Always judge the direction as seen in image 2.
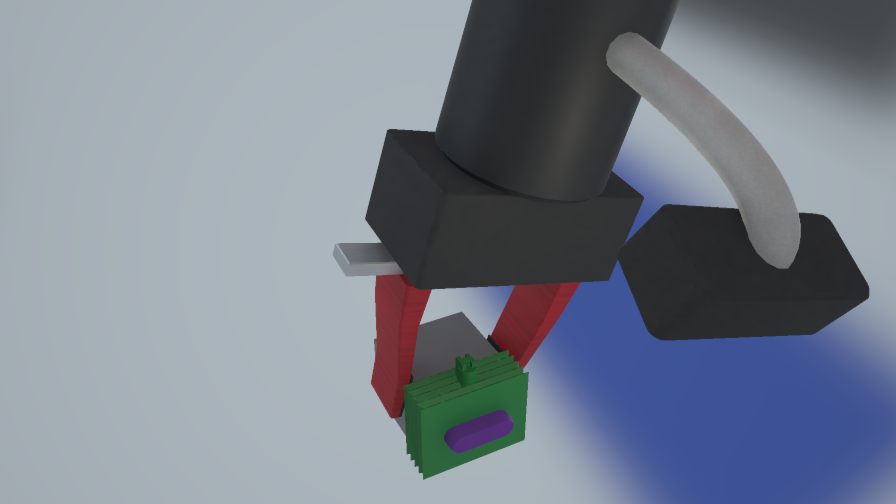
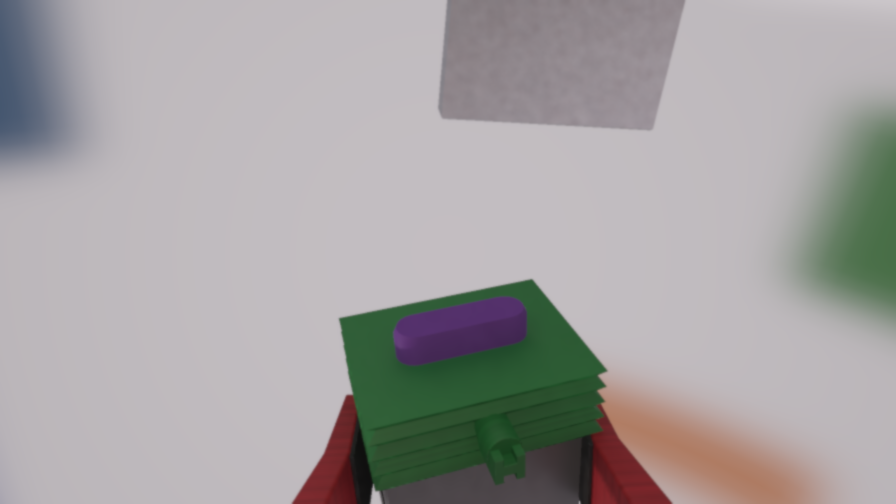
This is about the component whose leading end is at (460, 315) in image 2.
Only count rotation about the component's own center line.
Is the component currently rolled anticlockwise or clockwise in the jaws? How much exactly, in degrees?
Anticlockwise, 15 degrees

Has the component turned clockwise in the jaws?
No

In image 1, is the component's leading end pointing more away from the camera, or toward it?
Toward
